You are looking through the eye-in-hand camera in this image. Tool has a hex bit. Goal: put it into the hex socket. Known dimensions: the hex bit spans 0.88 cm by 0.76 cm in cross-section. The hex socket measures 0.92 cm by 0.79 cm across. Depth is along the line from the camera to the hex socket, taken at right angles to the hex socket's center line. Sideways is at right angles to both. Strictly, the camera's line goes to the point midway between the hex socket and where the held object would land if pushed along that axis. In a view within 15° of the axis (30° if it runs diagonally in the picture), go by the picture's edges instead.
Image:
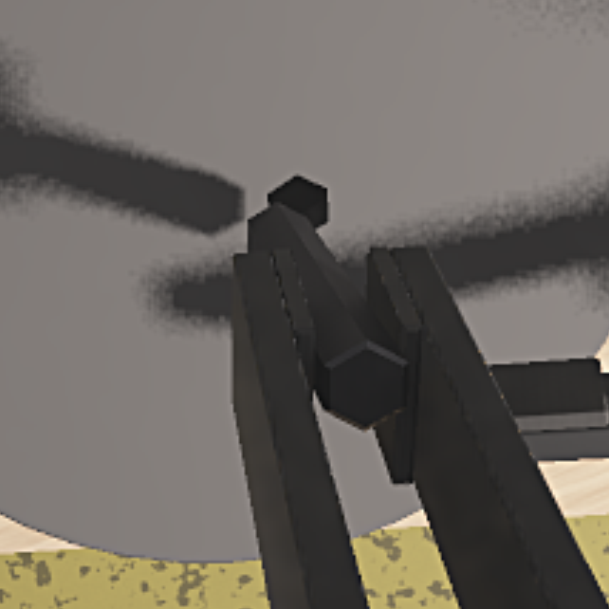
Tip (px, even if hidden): [276, 234]
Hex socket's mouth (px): [298, 207]
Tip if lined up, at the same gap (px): [304, 224]
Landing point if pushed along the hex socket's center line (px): [270, 217]
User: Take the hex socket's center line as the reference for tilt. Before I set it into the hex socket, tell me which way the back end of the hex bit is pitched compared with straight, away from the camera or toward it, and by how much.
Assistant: Toward the camera by 3°
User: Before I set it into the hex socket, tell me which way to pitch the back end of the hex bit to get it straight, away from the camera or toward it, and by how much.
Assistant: Away from the camera by 3°
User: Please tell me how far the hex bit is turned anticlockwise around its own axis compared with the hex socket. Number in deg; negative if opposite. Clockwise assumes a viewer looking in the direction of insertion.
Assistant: -3
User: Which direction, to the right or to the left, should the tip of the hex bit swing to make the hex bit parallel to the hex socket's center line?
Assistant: Right
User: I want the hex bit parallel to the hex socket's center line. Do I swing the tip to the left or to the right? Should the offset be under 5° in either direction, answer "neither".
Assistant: neither
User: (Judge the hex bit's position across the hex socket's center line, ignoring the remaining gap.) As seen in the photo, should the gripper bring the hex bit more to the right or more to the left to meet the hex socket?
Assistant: It should bring it more to the right.
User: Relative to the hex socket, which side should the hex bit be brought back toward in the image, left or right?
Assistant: Right
